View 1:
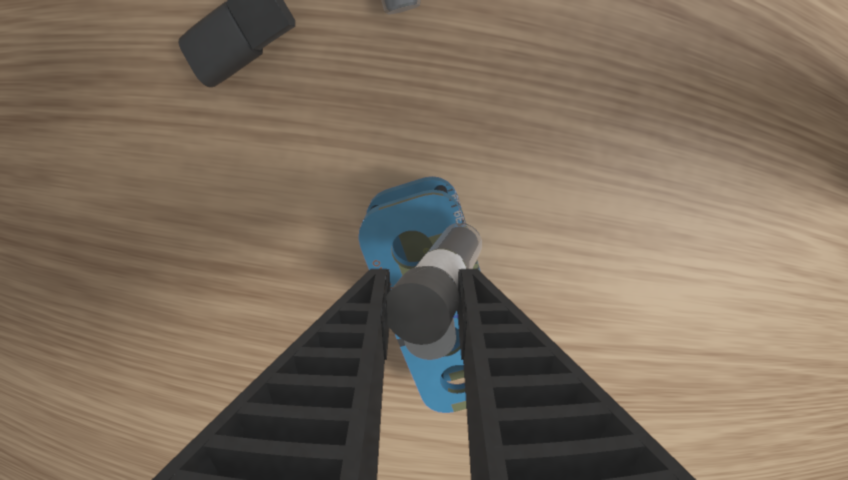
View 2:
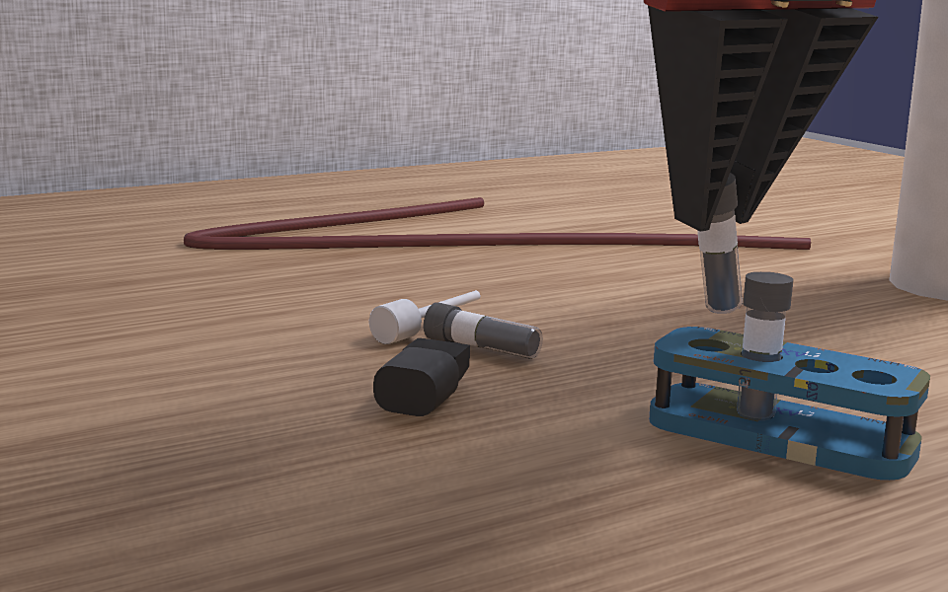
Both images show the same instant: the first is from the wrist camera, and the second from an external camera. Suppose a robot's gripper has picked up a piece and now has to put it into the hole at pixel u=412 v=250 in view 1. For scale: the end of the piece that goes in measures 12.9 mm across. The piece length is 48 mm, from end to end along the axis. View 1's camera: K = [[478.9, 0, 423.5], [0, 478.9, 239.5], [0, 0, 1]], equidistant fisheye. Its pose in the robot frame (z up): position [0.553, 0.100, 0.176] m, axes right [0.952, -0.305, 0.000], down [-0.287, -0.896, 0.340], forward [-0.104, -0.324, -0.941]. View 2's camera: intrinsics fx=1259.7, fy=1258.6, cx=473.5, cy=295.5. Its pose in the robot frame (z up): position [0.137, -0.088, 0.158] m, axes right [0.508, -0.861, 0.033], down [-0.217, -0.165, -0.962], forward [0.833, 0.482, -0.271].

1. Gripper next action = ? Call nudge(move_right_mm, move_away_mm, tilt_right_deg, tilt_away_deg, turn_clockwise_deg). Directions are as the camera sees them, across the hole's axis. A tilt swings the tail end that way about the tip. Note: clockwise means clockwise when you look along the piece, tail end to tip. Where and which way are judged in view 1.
nudge(-16.2, 5.4, 17, 1, 0)
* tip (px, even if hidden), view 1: (462, 241)
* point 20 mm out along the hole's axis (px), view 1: (410, 274)
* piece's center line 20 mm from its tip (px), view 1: (446, 266)
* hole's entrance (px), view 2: (708, 345)
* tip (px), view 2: (724, 305)
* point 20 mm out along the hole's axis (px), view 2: (713, 288)
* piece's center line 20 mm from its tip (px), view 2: (719, 255)
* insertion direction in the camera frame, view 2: [-0.03, 0.96, 0.27]
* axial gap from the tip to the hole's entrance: 0.98 cm
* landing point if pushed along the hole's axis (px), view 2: (721, 332)
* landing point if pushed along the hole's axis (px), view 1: (460, 231)
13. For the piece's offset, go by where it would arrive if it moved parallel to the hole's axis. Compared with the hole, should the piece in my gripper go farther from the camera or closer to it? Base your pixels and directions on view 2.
It should go closer to the camera.
